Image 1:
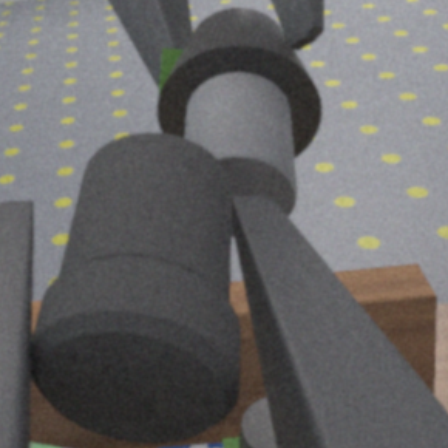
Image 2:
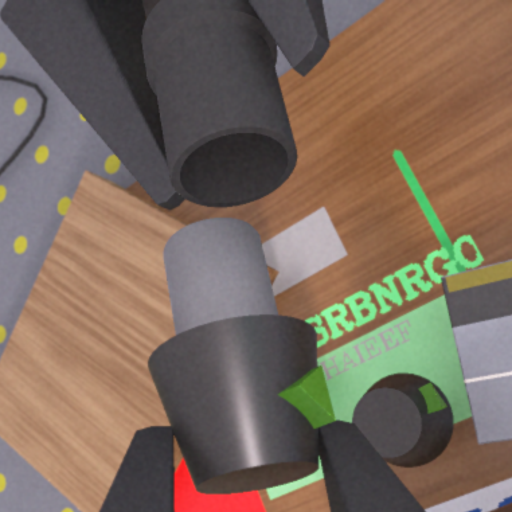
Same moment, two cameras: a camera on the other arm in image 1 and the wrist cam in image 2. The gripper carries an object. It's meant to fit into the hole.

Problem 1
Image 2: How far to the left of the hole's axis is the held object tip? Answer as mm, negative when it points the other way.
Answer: 7.6

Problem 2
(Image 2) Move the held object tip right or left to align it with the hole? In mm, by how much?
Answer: Right, 7.6 mm

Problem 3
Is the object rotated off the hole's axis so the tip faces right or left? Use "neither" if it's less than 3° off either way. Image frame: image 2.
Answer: neither

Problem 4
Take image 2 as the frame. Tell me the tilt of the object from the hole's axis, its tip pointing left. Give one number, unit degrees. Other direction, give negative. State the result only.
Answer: 1

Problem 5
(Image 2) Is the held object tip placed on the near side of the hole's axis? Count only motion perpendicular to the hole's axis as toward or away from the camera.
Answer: No

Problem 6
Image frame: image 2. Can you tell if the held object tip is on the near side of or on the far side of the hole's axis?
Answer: Far side
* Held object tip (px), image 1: x=238, y=198
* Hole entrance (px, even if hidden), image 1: x=156, y=188
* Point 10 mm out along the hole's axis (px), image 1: x=161, y=151
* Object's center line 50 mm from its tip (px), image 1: x=237, y=51
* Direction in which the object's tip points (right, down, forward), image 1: [-0.16, 0.58, -0.80]
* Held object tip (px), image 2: x=211, y=244
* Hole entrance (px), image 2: x=233, y=170
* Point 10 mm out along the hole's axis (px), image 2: x=242, y=211
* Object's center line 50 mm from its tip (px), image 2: x=256, y=474
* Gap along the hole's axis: 7.1 mm
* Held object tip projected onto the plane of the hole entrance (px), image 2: x=206, y=217
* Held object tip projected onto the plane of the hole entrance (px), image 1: x=237, y=227
